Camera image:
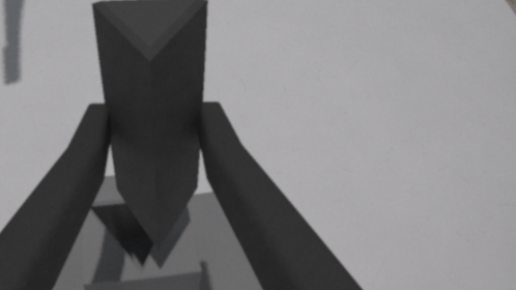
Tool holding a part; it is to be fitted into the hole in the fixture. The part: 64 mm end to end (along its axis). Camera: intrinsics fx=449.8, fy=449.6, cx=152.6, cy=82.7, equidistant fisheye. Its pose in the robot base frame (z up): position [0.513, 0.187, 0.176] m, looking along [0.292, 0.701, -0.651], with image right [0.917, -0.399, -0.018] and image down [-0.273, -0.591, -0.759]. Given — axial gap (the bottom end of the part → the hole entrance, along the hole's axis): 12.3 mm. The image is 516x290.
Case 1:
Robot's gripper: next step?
Twist the part 7° counterclockwise, as seen from its upper end. Move the part 7 mm left and 4 mm away from the camera. Then push it straight in.
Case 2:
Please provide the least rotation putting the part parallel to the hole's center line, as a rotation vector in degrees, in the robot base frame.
[1, 0, 0]
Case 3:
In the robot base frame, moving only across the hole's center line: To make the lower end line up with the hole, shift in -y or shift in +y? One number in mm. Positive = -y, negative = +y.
-6
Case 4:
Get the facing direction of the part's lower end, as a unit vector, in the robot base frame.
[0.00, -0.03, -1.00]
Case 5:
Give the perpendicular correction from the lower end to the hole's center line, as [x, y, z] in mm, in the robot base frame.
[-4.9, 6.3, 0.0]
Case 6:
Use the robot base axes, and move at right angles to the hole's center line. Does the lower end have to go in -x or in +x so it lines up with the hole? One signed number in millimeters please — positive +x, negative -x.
-5
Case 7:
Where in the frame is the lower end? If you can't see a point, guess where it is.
(157, 210)
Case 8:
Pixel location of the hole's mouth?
(135, 221)
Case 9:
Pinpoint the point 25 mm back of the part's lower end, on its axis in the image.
(155, 152)
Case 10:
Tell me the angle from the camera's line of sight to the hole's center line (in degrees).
32
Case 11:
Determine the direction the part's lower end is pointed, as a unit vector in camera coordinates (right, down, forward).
[0.03, 0.77, 0.63]
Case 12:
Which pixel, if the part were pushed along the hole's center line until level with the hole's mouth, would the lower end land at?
(158, 232)
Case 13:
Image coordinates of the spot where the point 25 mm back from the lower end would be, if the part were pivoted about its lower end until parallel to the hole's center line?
(156, 153)
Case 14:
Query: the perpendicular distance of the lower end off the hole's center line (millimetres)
8
